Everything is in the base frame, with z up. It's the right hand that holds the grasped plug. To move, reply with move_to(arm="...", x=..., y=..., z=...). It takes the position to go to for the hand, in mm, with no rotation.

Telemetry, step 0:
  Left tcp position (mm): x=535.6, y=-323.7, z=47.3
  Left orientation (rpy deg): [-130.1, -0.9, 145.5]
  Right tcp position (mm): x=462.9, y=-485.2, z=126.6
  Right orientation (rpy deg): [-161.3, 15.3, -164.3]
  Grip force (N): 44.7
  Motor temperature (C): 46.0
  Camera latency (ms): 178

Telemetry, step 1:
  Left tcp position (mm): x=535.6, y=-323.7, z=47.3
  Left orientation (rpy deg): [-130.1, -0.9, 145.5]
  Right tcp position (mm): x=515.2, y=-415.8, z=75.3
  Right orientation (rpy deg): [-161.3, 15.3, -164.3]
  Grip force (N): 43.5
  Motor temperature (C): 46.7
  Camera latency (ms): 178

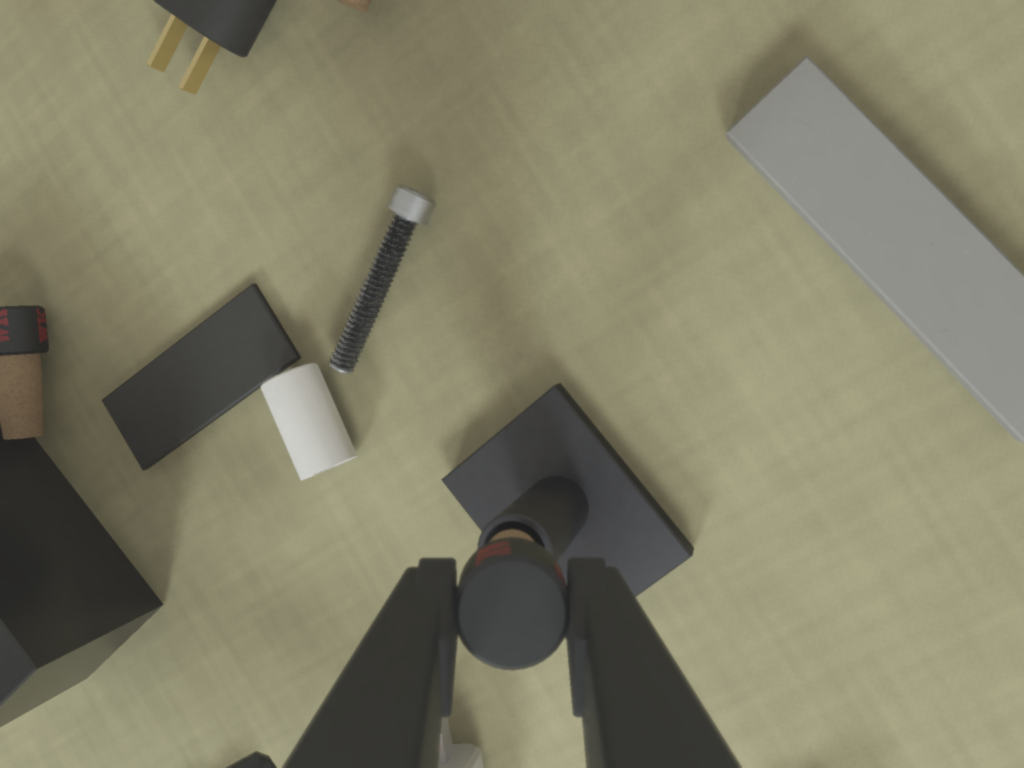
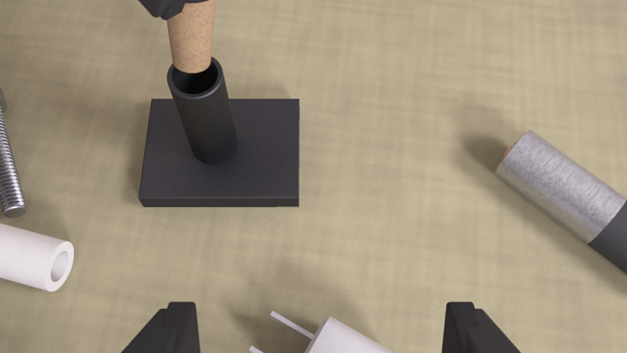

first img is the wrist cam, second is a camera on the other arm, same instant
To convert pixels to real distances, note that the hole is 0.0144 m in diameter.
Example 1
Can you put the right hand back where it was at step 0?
move_to(arm="right", x=462.9, y=-485.2, z=126.6)
